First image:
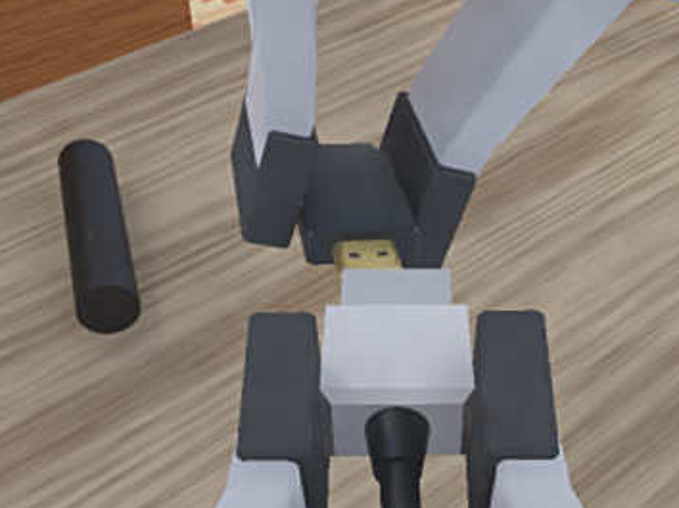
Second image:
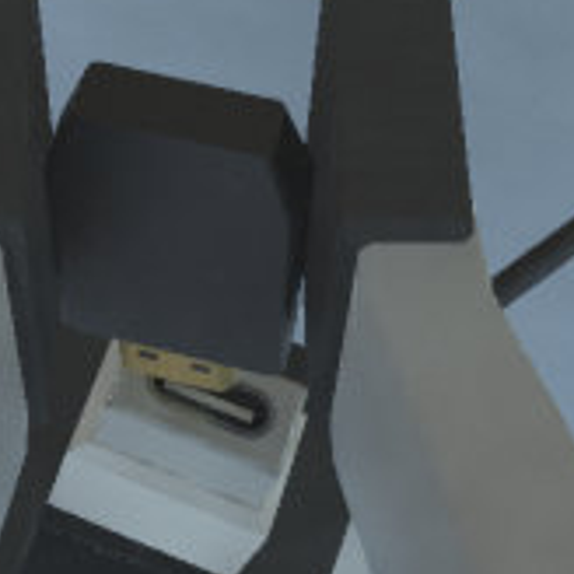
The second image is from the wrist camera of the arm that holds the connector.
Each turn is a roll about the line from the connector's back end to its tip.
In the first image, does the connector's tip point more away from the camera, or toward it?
Toward
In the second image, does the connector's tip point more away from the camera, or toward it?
Away
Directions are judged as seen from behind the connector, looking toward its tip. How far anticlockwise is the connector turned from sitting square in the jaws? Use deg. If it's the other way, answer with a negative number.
-14
